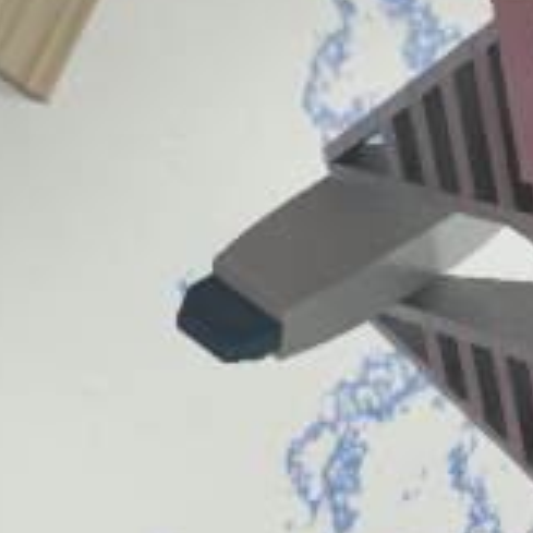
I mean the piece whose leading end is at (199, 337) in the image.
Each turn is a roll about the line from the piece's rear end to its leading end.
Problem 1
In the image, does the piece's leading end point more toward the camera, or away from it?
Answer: toward

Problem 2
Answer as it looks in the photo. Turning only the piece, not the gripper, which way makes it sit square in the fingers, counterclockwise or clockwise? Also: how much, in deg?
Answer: counterclockwise, 26°

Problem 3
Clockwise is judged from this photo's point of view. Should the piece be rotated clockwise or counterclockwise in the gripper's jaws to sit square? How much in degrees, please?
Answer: counterclockwise, 26°
